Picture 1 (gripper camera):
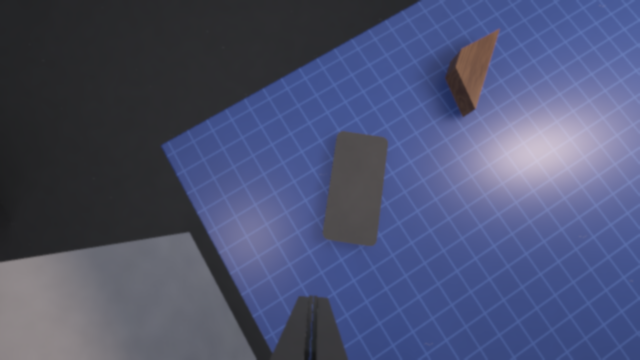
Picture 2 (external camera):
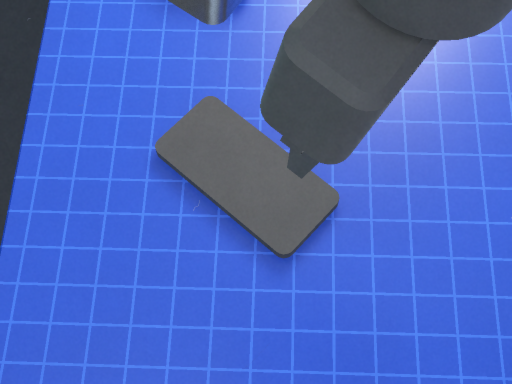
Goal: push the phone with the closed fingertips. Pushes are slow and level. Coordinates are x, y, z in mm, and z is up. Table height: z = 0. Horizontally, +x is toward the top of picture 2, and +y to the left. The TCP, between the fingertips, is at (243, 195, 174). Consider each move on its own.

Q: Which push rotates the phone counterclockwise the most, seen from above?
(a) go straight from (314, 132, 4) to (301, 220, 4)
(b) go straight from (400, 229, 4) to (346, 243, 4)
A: (b)

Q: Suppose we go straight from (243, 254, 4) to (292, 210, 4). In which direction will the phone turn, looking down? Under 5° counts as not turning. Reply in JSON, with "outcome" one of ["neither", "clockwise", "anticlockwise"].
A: {"outcome": "anticlockwise"}

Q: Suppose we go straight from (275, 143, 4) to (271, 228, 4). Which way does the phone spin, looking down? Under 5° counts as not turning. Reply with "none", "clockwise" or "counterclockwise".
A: clockwise

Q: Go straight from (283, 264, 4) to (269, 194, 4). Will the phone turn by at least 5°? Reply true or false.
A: true

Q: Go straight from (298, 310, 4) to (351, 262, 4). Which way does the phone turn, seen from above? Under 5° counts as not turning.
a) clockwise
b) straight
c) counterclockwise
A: a

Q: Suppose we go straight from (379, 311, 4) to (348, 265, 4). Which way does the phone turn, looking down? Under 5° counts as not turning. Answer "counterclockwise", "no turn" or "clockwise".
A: no turn

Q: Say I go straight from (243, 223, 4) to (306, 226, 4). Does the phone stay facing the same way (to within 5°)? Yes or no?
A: No

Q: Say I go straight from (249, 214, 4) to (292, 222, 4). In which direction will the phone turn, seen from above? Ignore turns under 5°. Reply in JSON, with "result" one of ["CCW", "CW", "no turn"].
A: {"result": "CCW"}

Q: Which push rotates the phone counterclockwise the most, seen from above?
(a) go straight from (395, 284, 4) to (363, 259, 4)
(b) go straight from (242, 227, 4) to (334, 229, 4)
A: (b)
